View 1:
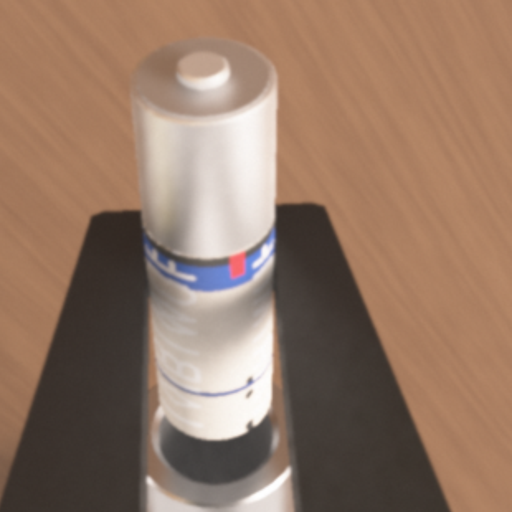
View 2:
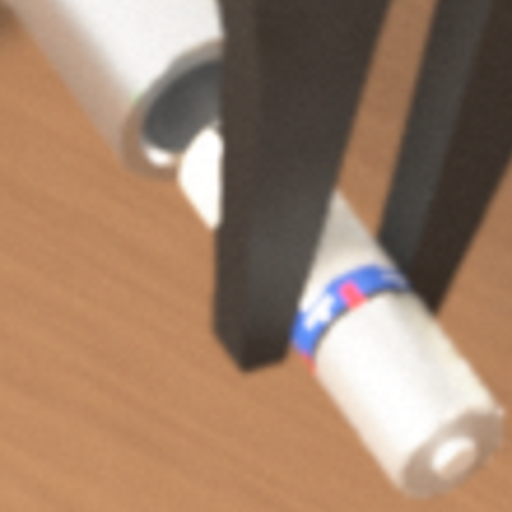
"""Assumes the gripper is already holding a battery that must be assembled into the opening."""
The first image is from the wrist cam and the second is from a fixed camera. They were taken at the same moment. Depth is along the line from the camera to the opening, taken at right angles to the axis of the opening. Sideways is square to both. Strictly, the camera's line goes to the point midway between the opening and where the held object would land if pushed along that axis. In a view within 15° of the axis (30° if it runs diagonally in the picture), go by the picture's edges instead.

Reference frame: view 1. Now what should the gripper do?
It's lined up and straight, so guide it straight in.
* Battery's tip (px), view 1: (215, 394)
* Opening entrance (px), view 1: (215, 430)
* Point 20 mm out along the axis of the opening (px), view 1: (210, 331)
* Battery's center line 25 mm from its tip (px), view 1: (209, 257)
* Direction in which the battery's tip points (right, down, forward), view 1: [0.04, 0.73, 0.68]
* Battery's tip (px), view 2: (233, 153)
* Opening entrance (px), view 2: (202, 110)
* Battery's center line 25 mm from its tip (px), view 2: (339, 298)
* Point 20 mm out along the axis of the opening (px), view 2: (285, 223)
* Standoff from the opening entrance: 0.8 cm
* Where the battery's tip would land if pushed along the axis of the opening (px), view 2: (201, 110)
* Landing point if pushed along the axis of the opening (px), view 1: (216, 430)
